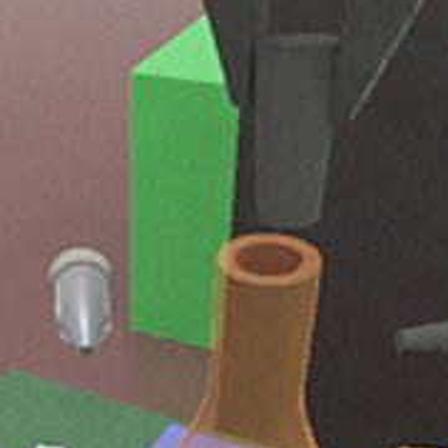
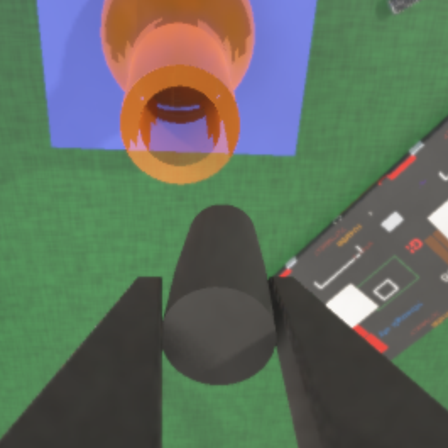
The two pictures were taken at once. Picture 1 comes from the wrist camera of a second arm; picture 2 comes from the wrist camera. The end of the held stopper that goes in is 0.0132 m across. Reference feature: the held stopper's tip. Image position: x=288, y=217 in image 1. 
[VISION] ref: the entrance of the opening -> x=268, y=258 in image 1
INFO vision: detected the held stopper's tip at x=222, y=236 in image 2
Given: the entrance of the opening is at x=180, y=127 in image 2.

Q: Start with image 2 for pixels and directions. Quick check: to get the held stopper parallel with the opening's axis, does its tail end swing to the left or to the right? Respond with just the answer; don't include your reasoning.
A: Right
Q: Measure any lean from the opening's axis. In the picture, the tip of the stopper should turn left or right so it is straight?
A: left
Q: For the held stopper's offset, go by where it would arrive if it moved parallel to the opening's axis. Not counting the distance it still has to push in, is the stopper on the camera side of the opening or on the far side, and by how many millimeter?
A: On the far side, 12.6 mm.
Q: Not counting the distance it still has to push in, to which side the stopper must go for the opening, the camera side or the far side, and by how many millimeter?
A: To the camera side, 12.6 mm.
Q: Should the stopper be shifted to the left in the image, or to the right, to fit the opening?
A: It should be shifted to the left.
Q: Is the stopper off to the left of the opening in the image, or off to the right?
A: It's off to the right.
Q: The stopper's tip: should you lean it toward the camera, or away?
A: toward
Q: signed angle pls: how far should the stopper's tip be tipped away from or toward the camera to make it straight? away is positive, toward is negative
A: -6.3°
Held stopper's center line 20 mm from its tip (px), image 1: x=294, y=108
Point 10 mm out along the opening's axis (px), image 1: x=273, y=215
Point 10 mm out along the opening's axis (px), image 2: x=180, y=149
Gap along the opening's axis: 16.8 mm
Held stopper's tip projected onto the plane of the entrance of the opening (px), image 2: x=216, y=191
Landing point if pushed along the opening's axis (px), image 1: x=279, y=294
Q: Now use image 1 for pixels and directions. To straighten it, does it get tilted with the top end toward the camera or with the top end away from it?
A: Top toward
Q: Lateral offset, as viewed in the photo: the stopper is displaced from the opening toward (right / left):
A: Right
